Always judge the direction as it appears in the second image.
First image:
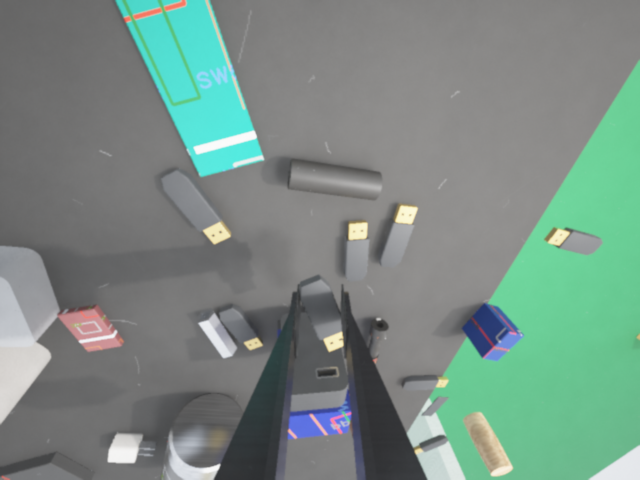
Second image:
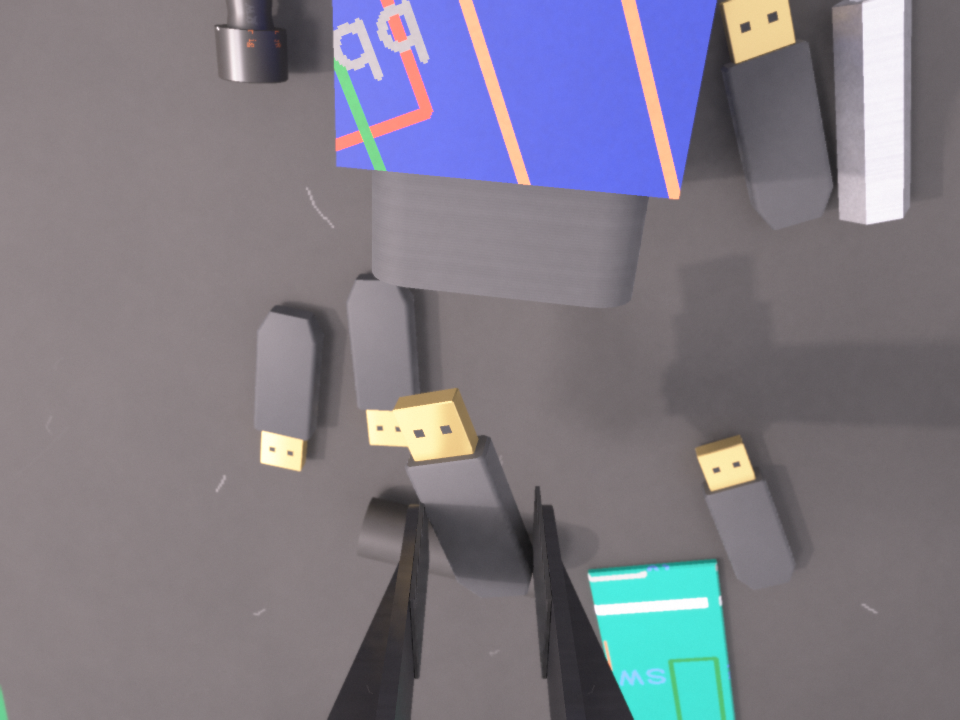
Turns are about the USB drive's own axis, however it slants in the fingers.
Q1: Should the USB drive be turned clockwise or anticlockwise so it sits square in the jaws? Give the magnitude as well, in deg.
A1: anticlockwise, 12°
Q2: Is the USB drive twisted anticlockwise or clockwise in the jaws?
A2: clockwise
